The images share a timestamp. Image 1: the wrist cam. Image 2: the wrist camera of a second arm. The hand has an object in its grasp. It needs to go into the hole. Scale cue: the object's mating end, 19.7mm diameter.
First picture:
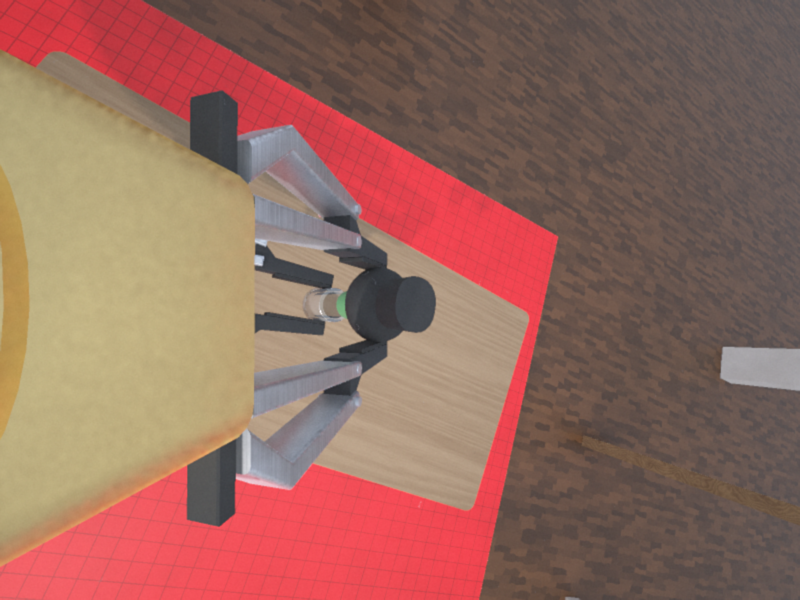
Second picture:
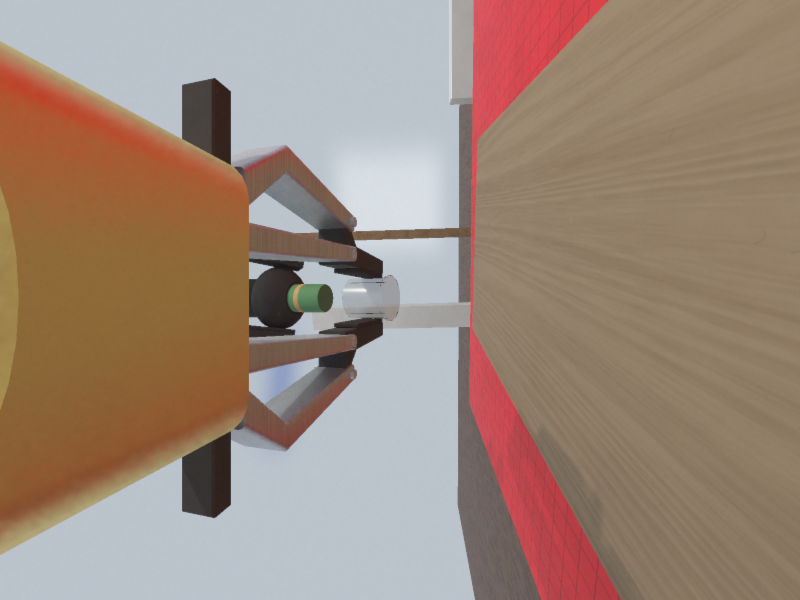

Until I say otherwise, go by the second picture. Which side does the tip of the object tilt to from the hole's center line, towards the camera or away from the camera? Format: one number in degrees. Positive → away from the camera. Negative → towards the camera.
0

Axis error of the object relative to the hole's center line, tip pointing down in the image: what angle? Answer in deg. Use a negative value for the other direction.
0

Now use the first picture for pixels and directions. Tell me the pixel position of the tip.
[348, 304]

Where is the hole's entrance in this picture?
[335, 305]

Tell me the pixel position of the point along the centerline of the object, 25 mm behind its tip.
[368, 304]

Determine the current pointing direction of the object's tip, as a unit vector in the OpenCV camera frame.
[-0.63, 0.02, 0.78]

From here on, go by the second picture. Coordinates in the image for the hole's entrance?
[352, 298]

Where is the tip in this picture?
[325, 298]

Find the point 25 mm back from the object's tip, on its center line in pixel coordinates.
[295, 298]

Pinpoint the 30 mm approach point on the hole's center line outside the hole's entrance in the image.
[314, 298]

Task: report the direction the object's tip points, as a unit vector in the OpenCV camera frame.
[0.93, 0.00, -0.36]

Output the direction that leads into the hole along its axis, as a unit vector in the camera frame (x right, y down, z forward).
[0.93, 0.00, -0.36]

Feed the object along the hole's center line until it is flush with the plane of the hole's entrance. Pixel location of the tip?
[351, 298]

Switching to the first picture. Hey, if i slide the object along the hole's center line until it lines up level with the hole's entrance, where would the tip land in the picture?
[334, 304]
